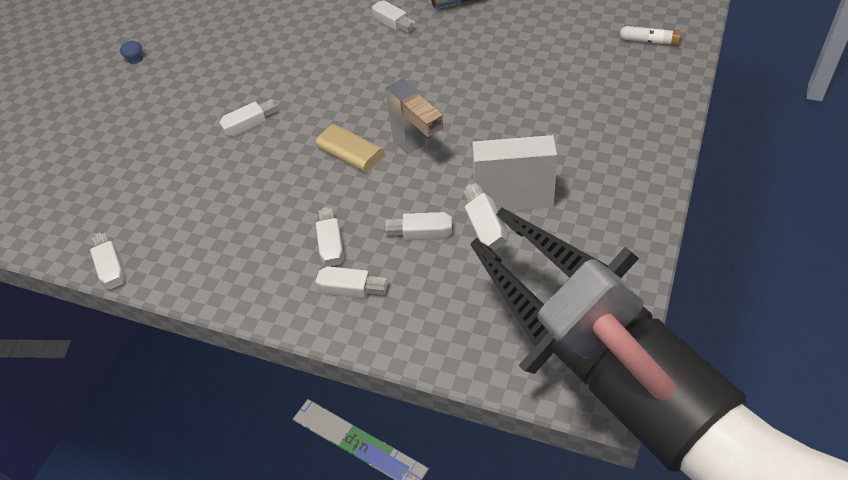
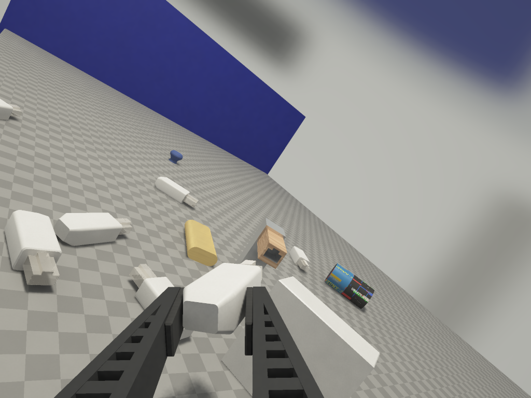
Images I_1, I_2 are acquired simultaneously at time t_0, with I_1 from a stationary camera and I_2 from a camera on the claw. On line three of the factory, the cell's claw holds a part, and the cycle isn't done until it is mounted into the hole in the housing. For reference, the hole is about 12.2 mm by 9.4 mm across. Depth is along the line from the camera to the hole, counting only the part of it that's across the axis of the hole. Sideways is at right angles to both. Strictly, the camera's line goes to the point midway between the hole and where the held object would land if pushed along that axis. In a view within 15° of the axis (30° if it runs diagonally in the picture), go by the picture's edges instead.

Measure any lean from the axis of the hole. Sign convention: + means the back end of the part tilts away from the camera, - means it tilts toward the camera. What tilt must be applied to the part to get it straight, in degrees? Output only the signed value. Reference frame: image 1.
+9.0
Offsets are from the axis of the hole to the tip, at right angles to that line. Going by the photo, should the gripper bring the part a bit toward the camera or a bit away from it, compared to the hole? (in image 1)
A bit away from the camera, 26 mm.
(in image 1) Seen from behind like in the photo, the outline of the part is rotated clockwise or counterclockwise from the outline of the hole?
counterclockwise
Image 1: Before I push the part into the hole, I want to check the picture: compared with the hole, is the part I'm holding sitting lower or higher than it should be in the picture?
lower
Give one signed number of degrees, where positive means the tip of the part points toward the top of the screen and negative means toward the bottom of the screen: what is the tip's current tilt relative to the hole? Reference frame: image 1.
16.9
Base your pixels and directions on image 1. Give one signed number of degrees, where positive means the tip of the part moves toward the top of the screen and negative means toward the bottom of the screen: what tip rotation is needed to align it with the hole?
-16.9
